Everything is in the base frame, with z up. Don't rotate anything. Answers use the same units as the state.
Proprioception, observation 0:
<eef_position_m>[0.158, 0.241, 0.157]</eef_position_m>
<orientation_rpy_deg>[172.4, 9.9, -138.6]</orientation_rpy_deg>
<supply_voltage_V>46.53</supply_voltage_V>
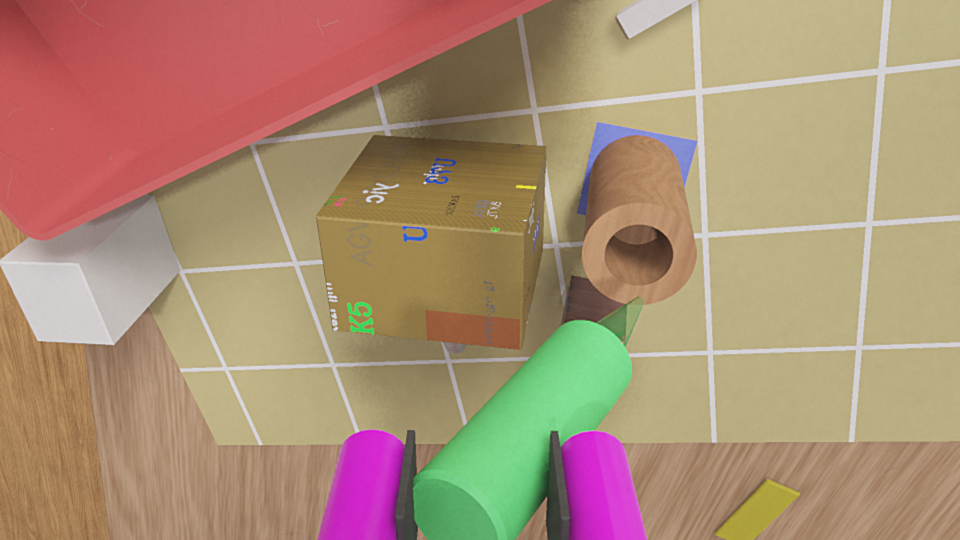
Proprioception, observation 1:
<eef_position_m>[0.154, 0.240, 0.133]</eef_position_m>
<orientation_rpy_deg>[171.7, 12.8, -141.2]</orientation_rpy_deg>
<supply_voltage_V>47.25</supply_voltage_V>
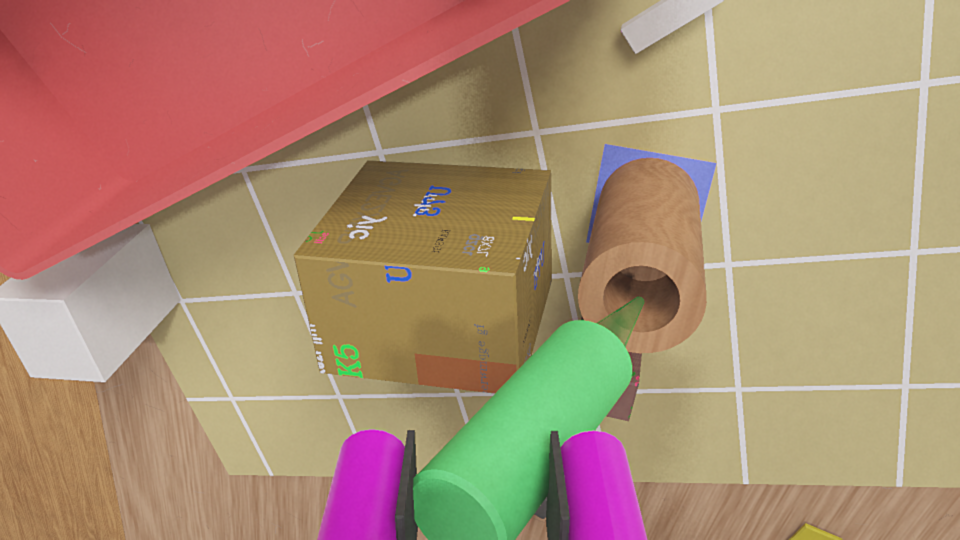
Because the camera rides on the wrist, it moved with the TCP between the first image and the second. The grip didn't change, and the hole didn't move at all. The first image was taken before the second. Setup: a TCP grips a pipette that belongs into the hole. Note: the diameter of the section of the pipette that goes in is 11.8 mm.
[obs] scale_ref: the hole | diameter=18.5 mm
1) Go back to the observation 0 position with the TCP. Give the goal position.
[0.158, 0.241, 0.157]
